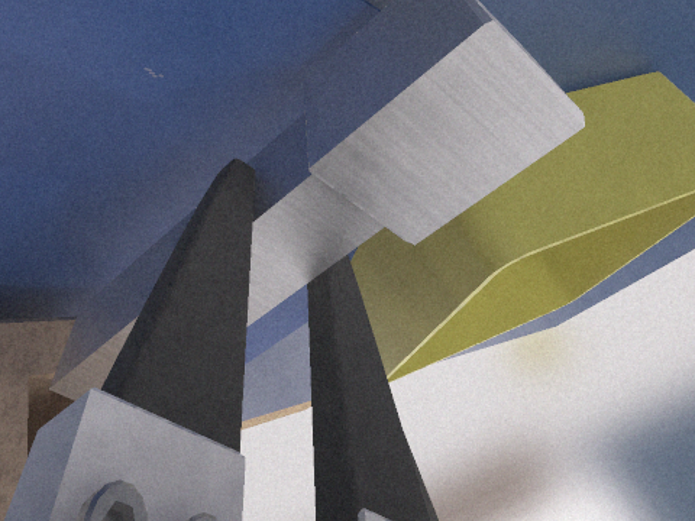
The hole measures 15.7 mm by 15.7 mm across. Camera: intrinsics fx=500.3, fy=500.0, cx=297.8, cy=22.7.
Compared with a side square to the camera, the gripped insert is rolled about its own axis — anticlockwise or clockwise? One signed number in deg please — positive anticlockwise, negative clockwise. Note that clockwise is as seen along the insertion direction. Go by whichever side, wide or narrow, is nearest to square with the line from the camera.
36
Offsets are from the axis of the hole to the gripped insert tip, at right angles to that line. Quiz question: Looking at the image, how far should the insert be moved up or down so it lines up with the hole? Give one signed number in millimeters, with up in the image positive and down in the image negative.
-5 mm
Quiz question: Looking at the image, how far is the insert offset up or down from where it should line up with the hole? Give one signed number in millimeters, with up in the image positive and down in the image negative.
+5 mm
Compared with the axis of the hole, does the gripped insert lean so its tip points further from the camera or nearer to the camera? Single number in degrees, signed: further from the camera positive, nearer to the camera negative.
1
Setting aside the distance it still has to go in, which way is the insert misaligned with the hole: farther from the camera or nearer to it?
Farther
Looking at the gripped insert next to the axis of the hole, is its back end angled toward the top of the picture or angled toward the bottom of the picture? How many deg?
1° up
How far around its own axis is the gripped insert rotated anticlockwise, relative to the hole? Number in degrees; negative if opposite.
-27
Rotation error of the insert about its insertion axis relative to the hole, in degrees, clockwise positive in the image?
+27
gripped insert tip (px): [98, 362]
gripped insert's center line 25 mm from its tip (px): [175, 300]
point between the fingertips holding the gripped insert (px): [281, 199]
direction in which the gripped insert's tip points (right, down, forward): [-0.69, 0.66, 0.30]
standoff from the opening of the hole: 11 mm
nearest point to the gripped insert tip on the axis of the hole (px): [100, 391]
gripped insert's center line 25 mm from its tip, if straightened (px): [178, 301]
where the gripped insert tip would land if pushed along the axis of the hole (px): [66, 386]
